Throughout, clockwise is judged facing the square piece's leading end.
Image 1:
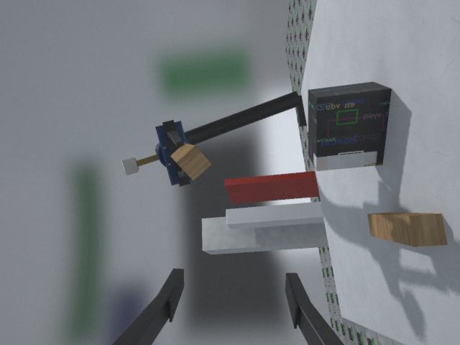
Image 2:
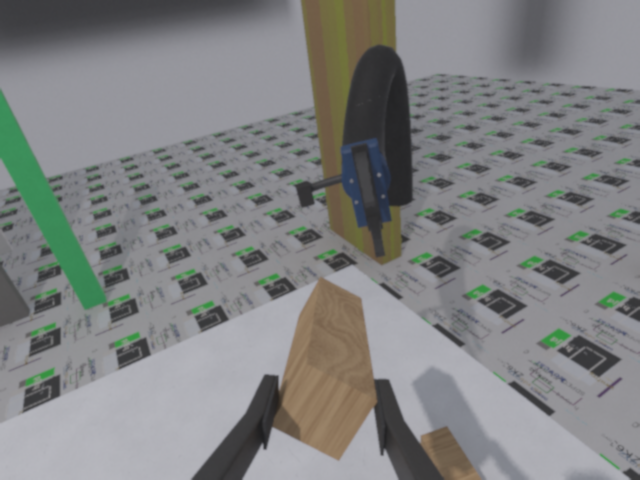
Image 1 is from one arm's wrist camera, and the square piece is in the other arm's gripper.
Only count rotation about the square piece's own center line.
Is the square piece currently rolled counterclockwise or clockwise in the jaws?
Counterclockwise
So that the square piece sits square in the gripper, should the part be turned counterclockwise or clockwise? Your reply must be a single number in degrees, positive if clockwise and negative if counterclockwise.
+27
